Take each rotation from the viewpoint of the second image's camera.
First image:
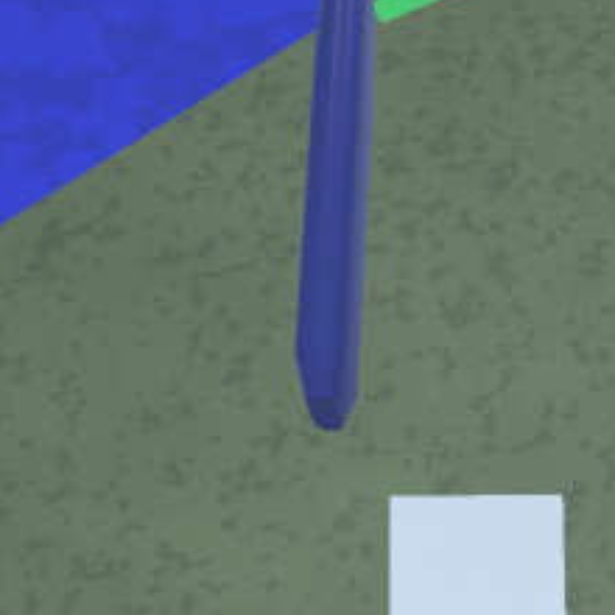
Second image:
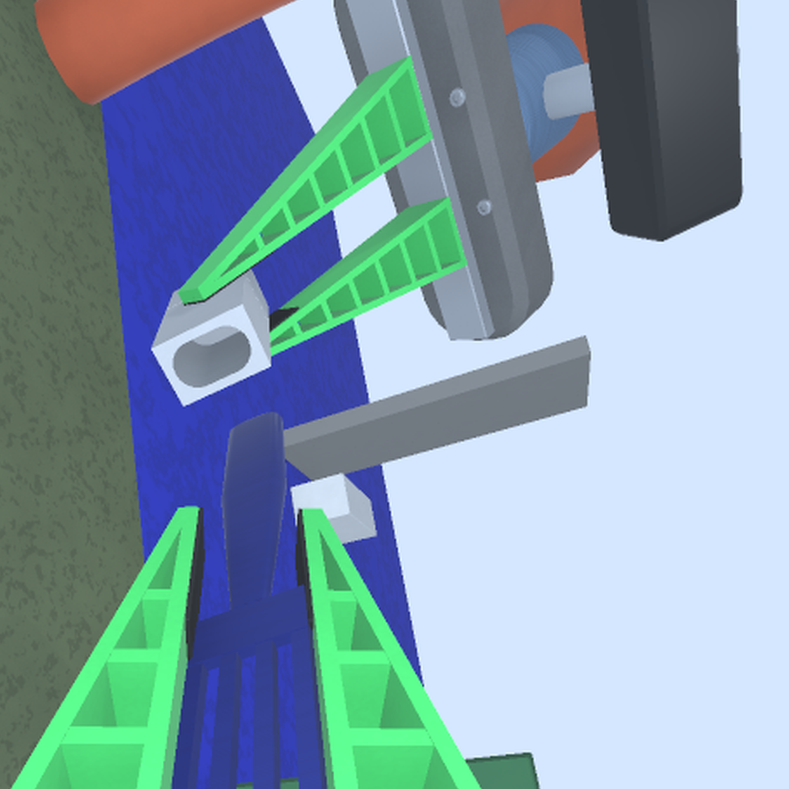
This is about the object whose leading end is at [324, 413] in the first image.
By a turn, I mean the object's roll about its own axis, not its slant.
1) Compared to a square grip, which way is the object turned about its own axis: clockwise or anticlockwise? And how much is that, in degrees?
anticlockwise, 24.4°
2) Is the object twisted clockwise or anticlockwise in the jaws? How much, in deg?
anticlockwise, 24.4°
